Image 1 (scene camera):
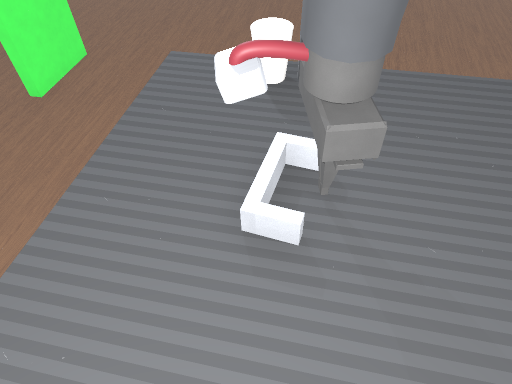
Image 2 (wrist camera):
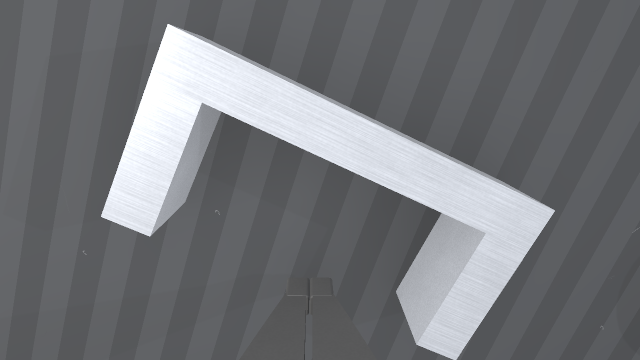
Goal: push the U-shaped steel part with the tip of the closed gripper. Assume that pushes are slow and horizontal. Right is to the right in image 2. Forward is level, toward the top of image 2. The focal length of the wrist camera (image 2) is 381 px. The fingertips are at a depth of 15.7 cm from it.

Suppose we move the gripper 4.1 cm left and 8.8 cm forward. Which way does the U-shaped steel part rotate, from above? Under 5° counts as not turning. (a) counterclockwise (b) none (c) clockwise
c
